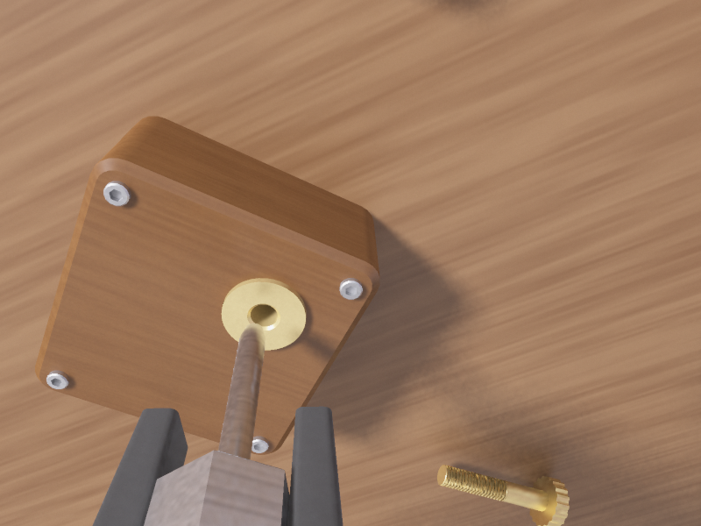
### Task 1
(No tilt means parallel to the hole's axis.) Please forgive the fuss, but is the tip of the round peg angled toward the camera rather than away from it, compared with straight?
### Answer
Yes
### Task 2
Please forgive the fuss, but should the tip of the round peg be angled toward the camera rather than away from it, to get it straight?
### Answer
No
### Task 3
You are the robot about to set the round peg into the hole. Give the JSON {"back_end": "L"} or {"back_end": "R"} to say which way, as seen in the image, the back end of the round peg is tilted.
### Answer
{"back_end": "R"}
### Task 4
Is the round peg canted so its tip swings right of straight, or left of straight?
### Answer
Left
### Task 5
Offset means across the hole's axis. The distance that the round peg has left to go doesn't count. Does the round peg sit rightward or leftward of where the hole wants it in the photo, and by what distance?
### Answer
Leftward, 1.3 mm
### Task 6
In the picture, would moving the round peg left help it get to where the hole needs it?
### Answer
No
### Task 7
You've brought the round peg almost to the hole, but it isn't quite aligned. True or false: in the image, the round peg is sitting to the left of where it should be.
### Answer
True
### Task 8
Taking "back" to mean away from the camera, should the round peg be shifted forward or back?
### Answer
back
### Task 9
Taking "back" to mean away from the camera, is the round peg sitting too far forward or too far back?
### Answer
too far forward
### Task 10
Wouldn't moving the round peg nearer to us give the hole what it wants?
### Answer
No
